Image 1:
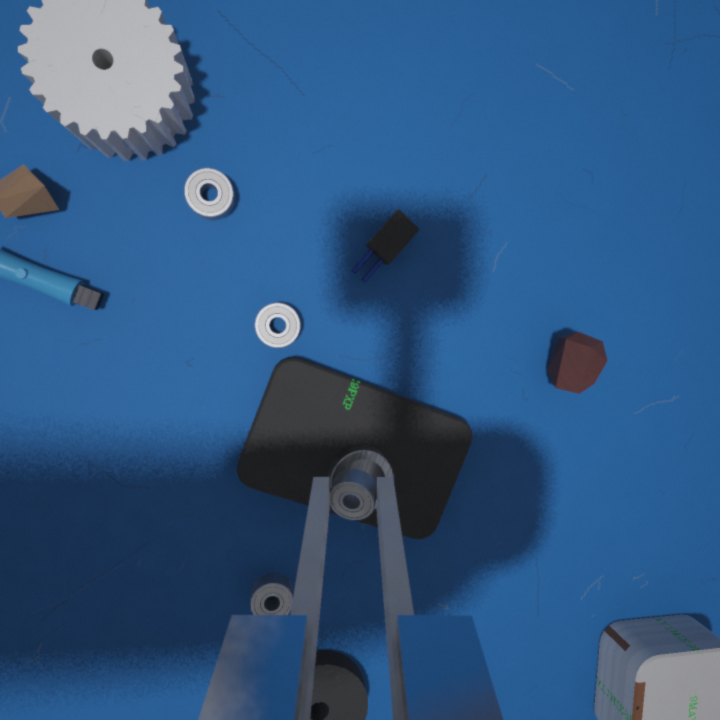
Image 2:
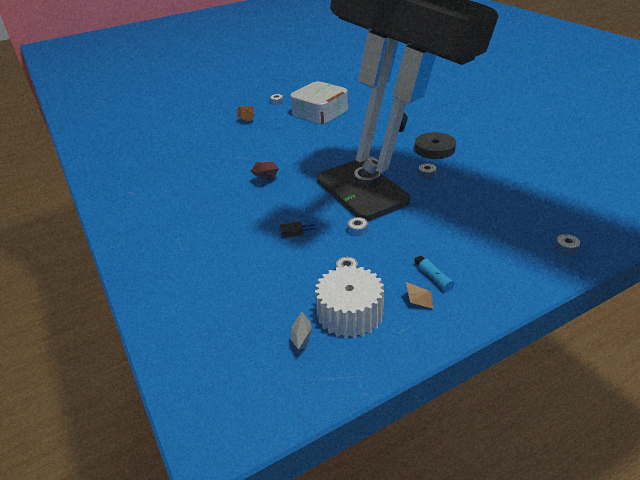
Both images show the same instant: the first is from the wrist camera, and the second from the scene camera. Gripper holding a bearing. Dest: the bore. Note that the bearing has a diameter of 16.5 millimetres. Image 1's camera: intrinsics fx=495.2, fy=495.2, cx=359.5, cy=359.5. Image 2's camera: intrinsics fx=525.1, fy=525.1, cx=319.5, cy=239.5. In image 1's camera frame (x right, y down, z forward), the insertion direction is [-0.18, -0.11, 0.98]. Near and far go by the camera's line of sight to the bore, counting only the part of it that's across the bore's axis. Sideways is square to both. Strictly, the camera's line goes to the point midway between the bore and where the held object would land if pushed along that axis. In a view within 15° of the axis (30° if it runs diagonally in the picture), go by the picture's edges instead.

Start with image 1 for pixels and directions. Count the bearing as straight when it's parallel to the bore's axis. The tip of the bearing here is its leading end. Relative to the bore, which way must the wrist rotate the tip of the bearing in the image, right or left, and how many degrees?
Left, 25 degrees
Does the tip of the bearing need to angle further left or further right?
Further left
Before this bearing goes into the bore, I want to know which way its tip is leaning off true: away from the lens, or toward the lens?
Toward the lens
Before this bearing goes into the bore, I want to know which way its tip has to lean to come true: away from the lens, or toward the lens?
Away from the lens
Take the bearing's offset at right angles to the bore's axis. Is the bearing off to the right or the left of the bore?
It's off to the left.
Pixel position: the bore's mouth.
x=362, y=482
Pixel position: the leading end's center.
x=355, y=487
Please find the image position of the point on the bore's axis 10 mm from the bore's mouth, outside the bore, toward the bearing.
x=367, y=492
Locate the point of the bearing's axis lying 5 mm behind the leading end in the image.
x=352, y=496
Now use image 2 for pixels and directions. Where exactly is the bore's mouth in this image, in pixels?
x=367, y=172
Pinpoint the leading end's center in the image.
x=370, y=168
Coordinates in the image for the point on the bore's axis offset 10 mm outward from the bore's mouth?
x=367, y=162
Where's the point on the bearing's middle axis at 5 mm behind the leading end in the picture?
x=373, y=164
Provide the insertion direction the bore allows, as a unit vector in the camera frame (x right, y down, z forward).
[0.06, 0.79, 0.62]
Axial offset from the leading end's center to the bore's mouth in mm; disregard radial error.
4.9 mm
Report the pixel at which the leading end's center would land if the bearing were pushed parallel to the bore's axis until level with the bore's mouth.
x=370, y=173
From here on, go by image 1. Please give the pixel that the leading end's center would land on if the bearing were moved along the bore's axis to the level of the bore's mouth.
x=353, y=482
